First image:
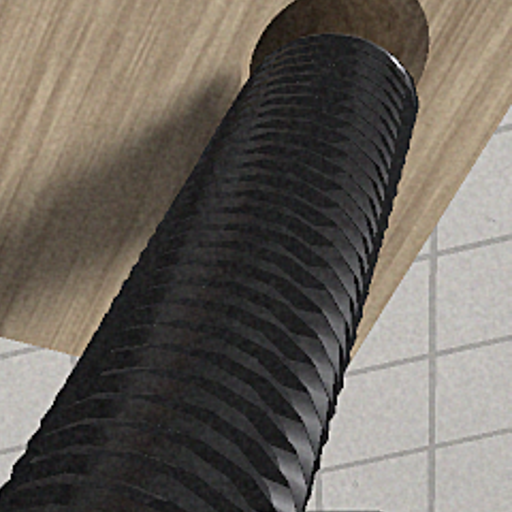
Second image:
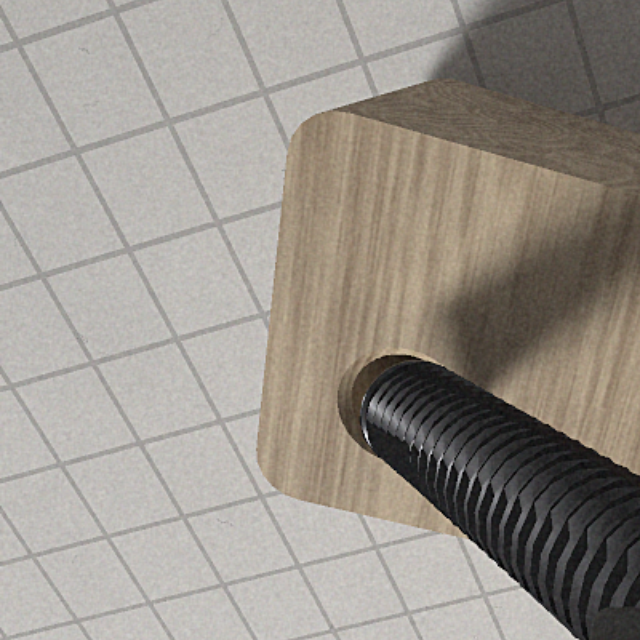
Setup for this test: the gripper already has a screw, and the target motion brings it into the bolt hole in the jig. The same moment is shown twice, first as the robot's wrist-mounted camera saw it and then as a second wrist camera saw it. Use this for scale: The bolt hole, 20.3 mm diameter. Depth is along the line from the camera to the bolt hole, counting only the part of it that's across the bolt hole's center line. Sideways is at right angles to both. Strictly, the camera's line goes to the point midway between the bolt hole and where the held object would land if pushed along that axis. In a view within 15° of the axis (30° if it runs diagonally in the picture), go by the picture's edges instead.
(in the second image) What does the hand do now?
Swing the screw's tail end 24° to the left and 25° away from the viewer, pivoting on its leading end. Shift the screw 2.0 mm to the left and 4.8 mm away from the viewer. Then slide it straight in.
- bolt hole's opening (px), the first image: (334, 64)
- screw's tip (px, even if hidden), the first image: (327, 104)
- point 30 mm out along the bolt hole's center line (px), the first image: (478, 142)
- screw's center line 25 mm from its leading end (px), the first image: (292, 182)
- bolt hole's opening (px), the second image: (401, 407)
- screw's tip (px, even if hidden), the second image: (412, 411)
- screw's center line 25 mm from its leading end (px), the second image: (467, 451)
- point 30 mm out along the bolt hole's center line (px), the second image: (353, 485)
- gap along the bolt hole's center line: 7.9 mm
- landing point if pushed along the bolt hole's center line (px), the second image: (422, 393)
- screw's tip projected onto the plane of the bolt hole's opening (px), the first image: (296, 85)

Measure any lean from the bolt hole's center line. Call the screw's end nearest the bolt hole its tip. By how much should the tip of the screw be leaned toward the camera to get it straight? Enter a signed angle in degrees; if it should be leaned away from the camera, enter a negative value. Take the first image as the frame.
29°

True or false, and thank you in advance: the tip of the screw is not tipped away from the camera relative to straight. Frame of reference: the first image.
False
